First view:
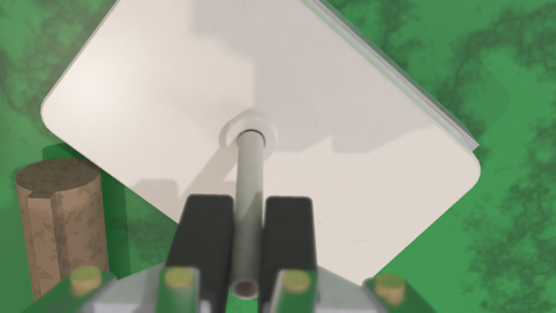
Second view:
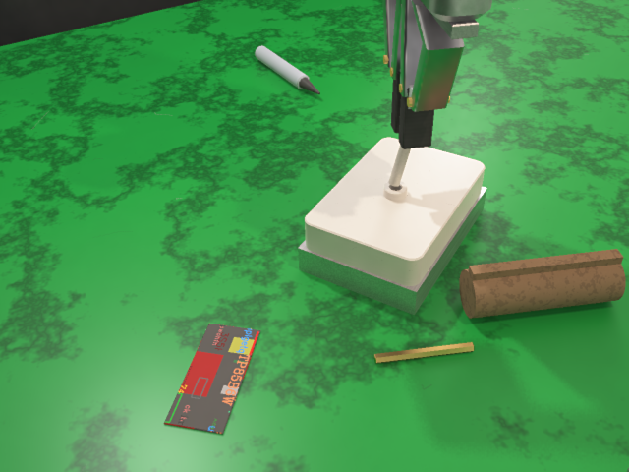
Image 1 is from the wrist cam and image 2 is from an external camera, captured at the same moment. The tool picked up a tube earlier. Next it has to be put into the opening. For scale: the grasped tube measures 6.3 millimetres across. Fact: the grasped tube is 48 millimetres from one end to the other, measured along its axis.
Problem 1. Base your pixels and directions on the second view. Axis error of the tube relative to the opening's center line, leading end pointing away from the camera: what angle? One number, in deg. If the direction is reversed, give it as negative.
-6
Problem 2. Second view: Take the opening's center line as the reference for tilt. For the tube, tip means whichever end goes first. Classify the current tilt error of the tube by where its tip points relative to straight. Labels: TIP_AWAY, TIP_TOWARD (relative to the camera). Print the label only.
TIP_TOWARD
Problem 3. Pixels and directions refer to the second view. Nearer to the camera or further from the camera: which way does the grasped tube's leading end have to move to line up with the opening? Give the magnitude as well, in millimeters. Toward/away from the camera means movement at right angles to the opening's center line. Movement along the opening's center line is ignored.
0 mm
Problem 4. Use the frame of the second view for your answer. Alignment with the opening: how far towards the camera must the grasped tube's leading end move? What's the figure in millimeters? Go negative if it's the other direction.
0
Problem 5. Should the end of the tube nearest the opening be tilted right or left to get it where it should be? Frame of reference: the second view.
right
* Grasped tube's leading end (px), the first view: (251, 141)
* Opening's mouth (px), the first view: (251, 142)
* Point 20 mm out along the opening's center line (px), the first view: (246, 175)
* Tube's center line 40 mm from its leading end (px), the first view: (247, 257)
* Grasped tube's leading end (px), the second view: (393, 183)
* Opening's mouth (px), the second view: (395, 186)
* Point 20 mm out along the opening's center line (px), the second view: (397, 156)
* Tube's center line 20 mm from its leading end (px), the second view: (403, 152)
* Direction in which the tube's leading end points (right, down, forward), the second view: [-0.20, 0.80, 0.56]
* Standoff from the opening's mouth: 2 mm
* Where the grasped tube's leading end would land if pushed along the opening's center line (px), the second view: (393, 186)
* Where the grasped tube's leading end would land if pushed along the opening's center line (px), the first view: (251, 138)
